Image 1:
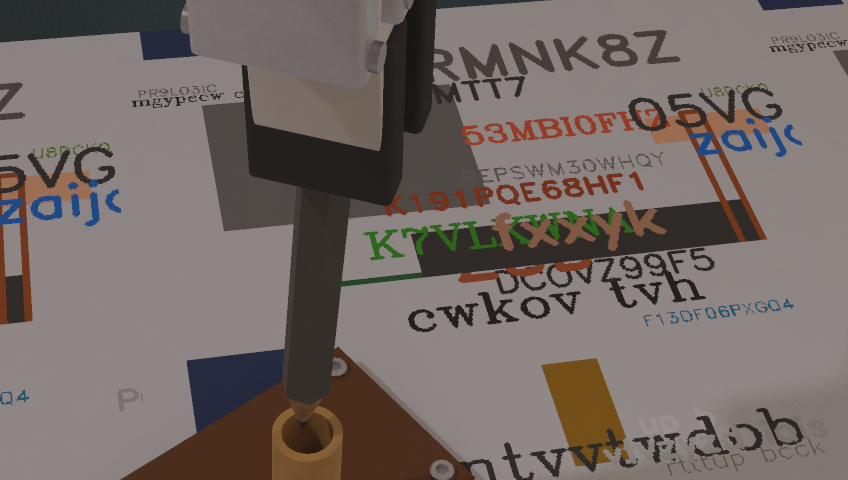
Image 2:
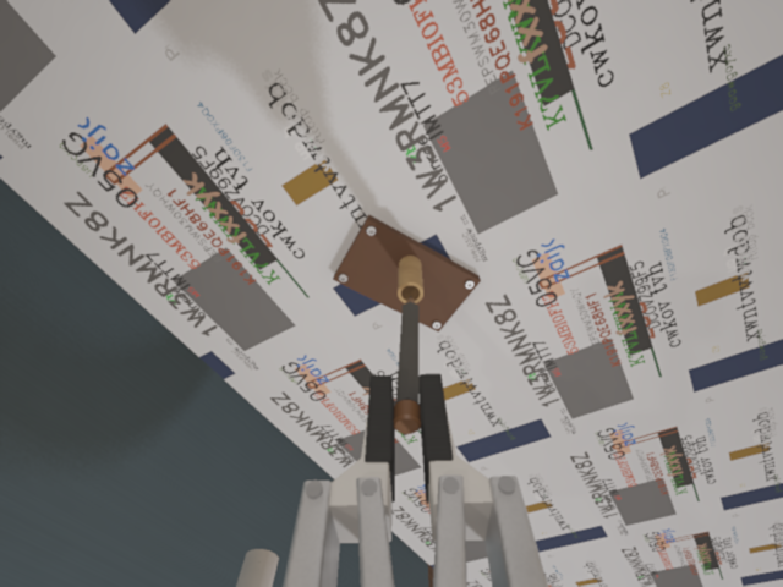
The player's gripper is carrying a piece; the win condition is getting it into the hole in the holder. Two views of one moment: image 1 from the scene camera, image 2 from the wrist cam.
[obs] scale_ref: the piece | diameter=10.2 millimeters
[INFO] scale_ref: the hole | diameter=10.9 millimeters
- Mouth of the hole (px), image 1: (307, 432)
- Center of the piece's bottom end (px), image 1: (302, 425)
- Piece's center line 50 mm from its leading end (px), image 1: (317, 257)
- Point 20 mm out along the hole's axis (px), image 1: (309, 371)
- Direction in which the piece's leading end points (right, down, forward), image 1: [-0.11, 0.70, 0.70]
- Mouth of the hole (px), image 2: (410, 293)
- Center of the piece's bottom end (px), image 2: (410, 297)
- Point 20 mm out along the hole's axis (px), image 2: (411, 313)
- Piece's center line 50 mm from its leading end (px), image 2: (409, 353)
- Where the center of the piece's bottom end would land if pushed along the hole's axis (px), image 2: (410, 295)
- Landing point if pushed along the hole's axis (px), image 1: (302, 431)
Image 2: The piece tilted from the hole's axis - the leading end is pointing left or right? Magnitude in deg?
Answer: Right, 2 deg
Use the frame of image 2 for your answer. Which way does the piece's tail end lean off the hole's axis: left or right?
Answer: Left
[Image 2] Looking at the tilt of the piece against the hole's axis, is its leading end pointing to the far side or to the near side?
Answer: Far side
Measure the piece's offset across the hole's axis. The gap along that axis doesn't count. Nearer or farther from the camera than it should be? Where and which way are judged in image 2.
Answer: farther
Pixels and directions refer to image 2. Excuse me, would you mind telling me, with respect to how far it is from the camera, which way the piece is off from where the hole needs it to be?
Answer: Too far from the camera
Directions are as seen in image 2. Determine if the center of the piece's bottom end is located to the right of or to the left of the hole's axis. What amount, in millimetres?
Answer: 0 mm
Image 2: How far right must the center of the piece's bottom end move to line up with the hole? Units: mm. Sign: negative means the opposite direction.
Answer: 0
